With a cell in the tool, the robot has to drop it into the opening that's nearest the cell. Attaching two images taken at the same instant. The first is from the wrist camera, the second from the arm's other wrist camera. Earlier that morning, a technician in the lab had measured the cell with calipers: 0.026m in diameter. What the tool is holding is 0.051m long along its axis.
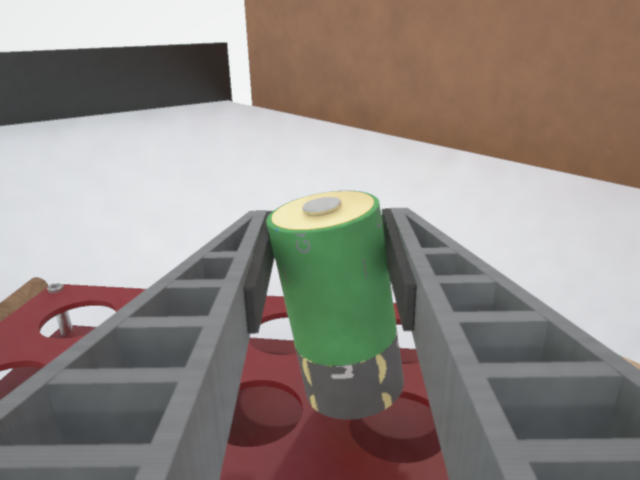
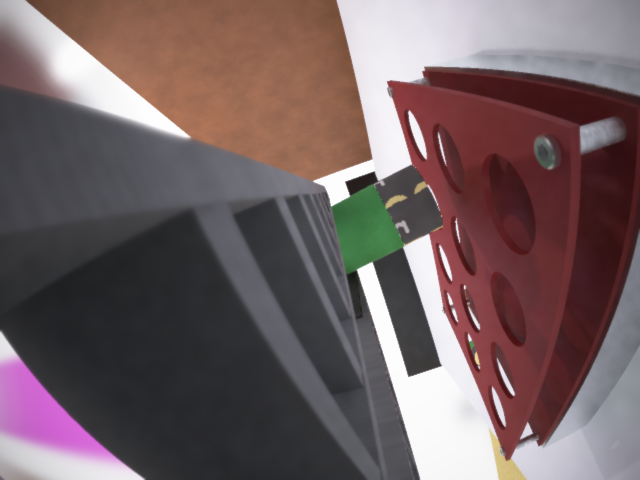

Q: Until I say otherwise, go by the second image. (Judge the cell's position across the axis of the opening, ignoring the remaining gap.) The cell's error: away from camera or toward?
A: Away from the camera.

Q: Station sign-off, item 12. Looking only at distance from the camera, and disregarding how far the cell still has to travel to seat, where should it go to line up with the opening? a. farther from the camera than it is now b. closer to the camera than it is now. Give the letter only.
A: b

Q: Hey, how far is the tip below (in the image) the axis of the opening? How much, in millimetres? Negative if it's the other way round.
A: 10.1

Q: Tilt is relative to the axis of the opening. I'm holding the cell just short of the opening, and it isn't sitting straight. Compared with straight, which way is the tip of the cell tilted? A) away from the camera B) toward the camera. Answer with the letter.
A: B

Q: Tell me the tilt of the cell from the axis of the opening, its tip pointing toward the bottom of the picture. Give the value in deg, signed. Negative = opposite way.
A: -8

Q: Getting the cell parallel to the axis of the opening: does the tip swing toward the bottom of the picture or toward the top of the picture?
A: Down
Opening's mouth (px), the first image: (398, 423)
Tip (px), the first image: (354, 385)
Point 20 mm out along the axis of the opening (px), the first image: (401, 361)
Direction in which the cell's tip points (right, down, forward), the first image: [0.17, 0.91, 0.38]
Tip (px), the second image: (427, 195)
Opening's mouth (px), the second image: (447, 159)
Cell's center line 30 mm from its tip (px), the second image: (356, 231)
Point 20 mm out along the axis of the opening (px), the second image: (396, 176)
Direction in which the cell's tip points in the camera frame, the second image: [0.87, -0.45, -0.21]
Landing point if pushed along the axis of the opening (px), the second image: (452, 186)
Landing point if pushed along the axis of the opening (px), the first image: (354, 416)

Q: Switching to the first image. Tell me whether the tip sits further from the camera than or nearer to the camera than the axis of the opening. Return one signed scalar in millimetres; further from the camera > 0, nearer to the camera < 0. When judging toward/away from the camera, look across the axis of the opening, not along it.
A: 1.6

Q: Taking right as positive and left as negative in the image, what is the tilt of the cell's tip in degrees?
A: 9°
